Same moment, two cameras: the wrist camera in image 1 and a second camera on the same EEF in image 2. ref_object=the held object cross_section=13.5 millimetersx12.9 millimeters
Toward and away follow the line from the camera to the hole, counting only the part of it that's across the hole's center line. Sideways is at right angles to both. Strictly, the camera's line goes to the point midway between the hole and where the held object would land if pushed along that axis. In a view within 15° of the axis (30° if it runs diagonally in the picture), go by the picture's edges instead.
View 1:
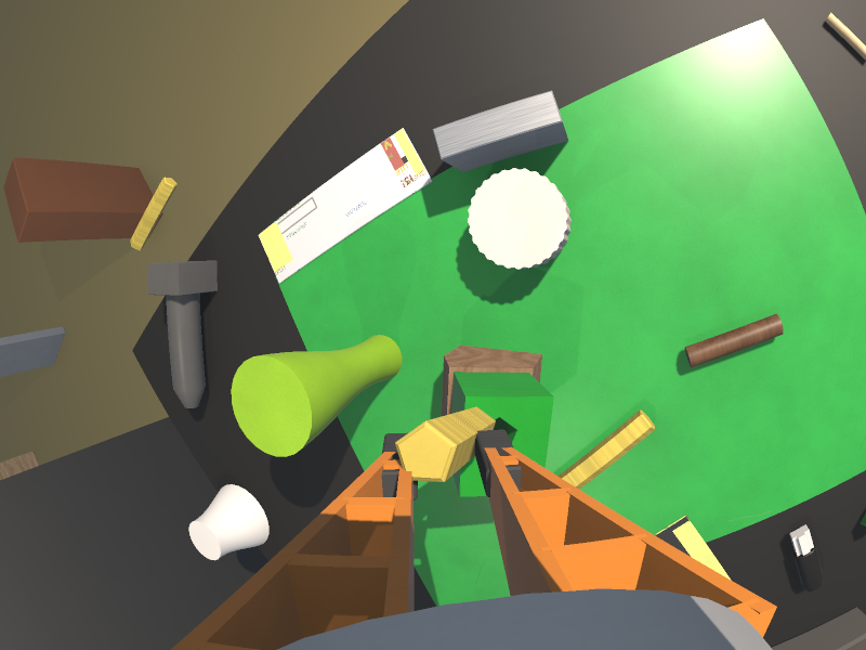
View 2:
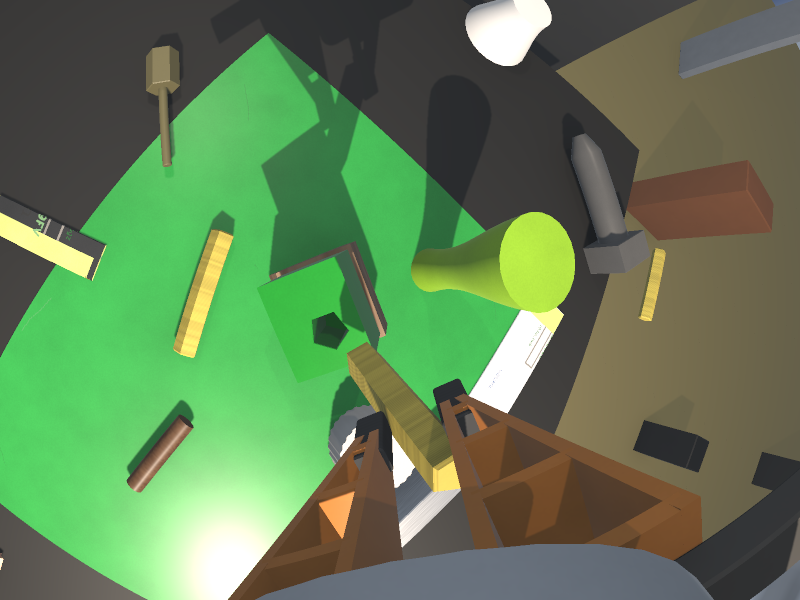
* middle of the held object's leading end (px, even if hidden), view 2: (362, 358)
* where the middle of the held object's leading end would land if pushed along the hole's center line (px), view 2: (365, 345)
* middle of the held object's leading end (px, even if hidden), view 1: (476, 426)
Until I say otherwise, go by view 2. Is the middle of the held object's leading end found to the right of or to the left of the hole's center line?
right
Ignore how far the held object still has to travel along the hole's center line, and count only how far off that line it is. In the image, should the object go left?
Yes
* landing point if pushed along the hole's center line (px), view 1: (469, 410)
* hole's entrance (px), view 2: (328, 330)
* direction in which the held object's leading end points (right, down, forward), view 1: [0.26, 0.11, 0.96]
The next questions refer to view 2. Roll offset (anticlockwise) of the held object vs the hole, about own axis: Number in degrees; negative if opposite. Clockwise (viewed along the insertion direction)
3
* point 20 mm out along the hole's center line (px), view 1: (509, 458)
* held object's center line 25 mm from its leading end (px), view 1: (463, 434)
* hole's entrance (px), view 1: (497, 436)
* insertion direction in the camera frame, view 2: [0.01, -0.20, 0.98]
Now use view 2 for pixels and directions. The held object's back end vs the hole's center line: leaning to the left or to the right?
right
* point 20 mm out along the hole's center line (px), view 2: (319, 345)
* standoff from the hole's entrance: 16.6 mm
